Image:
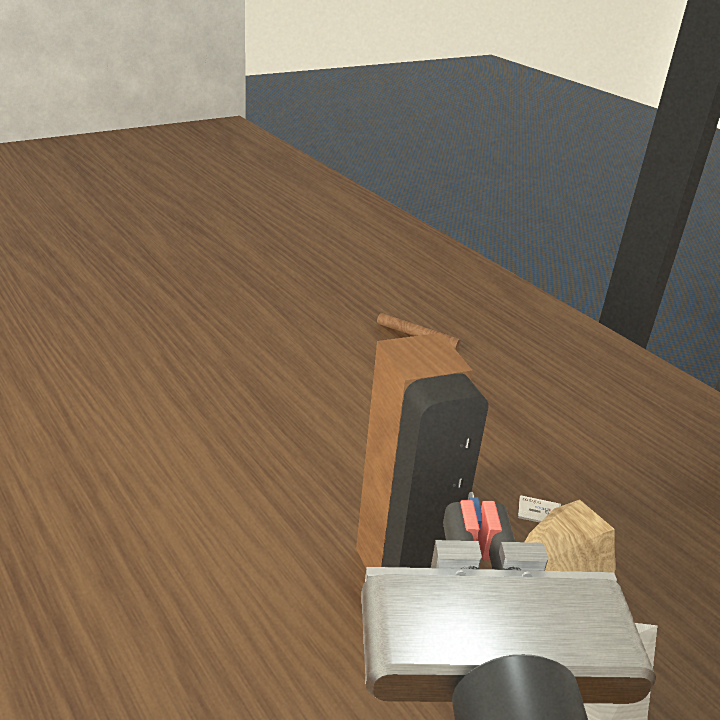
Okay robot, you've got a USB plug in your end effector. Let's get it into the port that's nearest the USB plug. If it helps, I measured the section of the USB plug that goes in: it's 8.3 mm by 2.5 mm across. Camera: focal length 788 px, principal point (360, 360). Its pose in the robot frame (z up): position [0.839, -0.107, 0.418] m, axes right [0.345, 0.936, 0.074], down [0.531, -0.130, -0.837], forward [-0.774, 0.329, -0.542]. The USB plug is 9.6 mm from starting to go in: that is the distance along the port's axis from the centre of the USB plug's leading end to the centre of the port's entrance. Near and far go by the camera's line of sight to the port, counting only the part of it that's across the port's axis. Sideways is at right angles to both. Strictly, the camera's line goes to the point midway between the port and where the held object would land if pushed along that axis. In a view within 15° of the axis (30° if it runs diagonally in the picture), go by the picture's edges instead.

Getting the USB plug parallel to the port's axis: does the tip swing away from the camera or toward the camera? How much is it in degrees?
toward, 10°

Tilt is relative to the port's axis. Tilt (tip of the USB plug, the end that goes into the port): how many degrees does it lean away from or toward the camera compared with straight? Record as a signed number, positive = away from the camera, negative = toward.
10°

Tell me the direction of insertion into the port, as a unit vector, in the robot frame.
[-1.00, 0.00, 0.00]
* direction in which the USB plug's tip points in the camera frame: [-0.04, -0.55, 0.84]

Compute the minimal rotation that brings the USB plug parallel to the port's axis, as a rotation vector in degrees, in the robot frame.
[0, 0, 18]

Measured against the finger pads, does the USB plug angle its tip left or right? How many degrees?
Can't tell exactly from this view: somewhere between 28° left and 17° right. A closer look or another angle would help.
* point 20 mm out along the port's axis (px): (476, 506)
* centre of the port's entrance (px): (460, 483)
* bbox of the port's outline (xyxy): [457, 478, 463, 489]

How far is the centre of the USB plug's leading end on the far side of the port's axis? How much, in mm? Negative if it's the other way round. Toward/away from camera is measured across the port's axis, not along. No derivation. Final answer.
3
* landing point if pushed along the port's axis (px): (462, 486)
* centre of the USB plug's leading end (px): (470, 496)

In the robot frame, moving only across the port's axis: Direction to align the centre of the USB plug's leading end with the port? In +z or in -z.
+z

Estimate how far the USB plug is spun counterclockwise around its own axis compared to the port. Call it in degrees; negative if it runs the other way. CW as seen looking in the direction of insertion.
0

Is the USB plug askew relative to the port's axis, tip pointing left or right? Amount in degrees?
right, 15°
